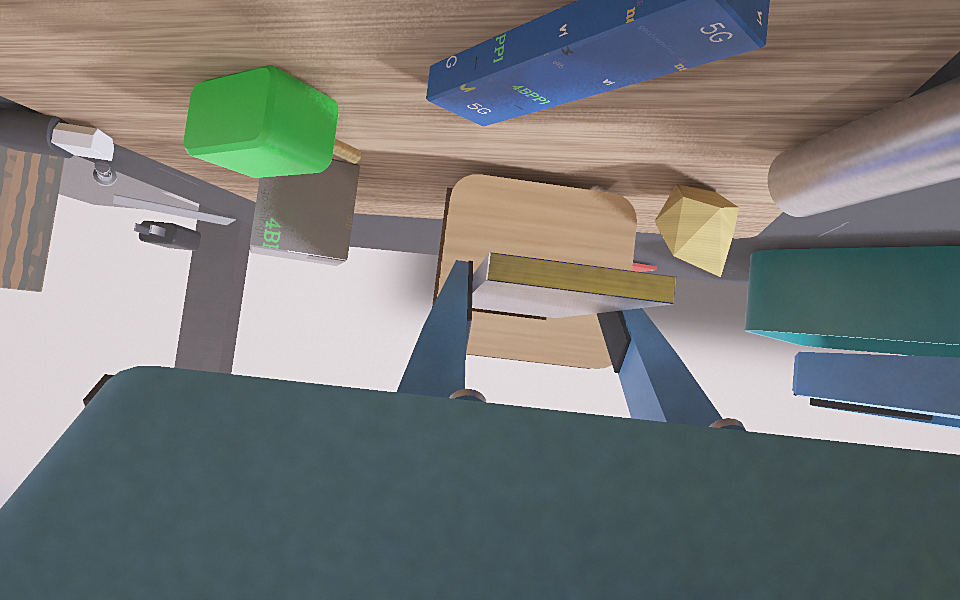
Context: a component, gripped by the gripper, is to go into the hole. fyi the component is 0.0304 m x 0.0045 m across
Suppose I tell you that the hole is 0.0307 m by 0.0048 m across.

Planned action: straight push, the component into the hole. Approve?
Yes. It's lined up and straight, so push it straight in.
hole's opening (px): (502, 307)
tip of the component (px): (508, 305)
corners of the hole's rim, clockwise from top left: (457, 294), (547, 306), (546, 320), (455, 309)
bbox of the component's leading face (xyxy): [458, 291, 556, 318]
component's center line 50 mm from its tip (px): (538, 294)
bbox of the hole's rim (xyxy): [455, 294, 547, 320]
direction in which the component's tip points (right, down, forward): [-0.09, 0.06, 0.99]
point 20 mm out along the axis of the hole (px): (510, 304)
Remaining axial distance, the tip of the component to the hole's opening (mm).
Can't tell exactly from nearly end-on: roughly 2 to 22 mm. A side view would help.
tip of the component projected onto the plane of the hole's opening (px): (502, 307)
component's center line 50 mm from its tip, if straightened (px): (538, 294)
